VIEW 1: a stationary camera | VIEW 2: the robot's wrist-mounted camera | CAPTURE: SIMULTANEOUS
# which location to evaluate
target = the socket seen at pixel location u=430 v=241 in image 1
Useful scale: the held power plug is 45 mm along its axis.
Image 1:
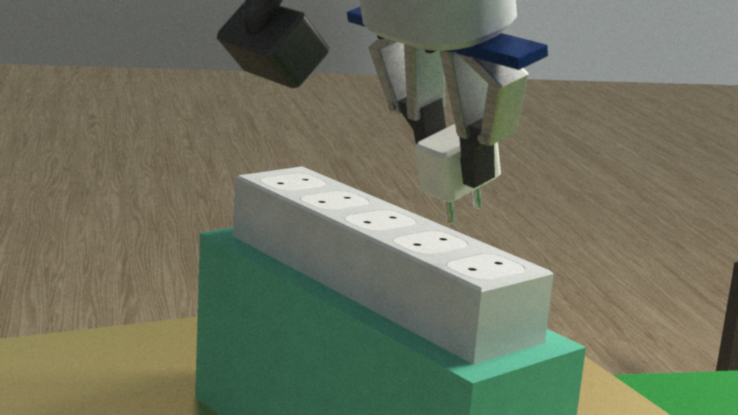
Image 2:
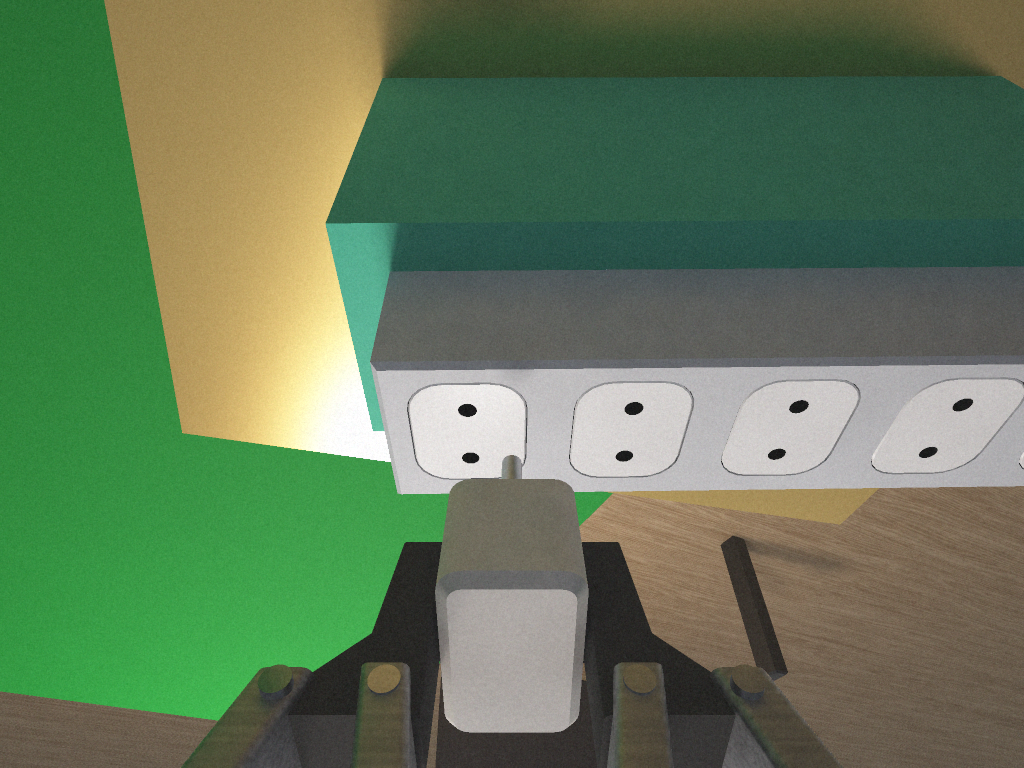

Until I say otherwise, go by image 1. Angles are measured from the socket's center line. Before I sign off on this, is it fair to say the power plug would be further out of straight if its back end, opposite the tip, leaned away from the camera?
No

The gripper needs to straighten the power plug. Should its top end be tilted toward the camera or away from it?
away

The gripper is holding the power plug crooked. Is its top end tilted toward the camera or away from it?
toward

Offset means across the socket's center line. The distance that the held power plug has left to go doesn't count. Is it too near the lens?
Yes

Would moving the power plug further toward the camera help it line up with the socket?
No

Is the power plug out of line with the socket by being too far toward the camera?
Yes

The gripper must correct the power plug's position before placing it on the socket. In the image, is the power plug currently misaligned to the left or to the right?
To the right

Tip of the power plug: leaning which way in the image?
Right

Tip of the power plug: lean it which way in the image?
Left
